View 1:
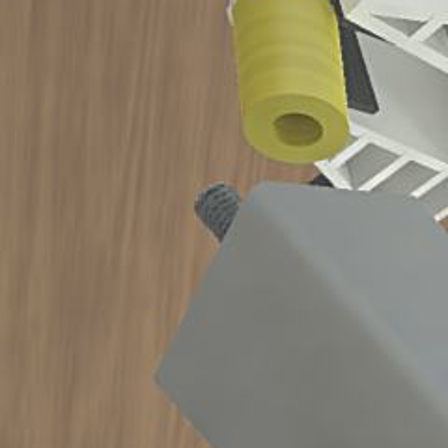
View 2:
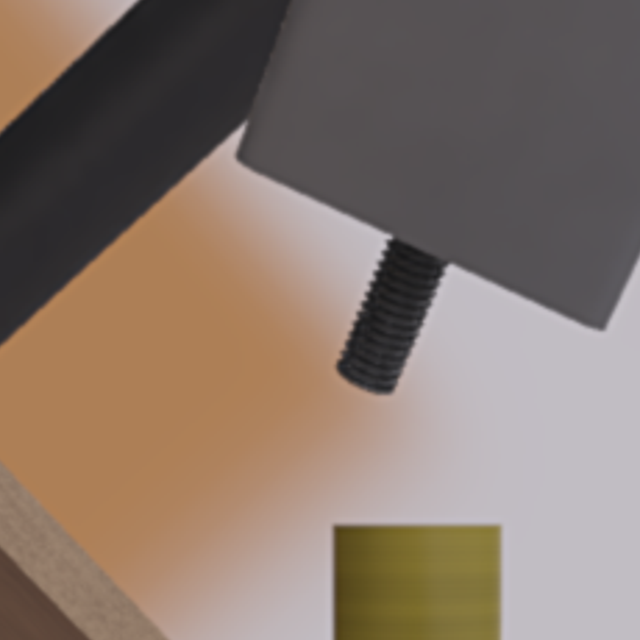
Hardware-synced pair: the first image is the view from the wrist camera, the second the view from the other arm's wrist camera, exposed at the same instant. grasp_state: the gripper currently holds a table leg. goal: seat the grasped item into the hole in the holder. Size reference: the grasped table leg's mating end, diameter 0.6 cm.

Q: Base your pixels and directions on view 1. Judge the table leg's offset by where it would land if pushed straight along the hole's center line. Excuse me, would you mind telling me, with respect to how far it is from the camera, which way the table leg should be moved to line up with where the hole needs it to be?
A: Farther from the camera
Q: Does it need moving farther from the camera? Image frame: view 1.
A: Yes.
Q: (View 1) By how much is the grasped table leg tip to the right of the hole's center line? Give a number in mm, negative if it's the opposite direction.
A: -12
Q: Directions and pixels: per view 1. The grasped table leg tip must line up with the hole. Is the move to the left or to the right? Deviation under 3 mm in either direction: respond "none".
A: right
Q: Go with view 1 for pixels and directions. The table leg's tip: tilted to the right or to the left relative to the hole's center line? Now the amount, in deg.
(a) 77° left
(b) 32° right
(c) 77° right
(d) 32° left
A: d
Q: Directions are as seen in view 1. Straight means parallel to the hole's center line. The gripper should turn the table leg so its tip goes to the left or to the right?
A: So the tip goes to the right.
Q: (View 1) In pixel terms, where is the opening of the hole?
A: x=297, y=130
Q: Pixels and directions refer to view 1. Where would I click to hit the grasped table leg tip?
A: x=212, y=199
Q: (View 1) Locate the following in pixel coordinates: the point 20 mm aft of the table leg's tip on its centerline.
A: x=309, y=309
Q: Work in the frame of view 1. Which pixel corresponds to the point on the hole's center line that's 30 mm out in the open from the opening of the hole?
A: x=319, y=329
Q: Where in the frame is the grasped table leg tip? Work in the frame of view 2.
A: x=364, y=380
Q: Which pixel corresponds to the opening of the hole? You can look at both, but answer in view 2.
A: x=417, y=525
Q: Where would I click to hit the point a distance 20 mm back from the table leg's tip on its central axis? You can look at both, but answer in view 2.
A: x=454, y=165
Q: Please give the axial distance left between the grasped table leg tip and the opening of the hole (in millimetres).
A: 13
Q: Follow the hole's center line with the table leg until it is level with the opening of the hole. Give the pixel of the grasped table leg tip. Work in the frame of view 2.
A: x=365, y=525
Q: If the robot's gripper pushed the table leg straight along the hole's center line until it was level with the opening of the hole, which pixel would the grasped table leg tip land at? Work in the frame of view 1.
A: x=204, y=111
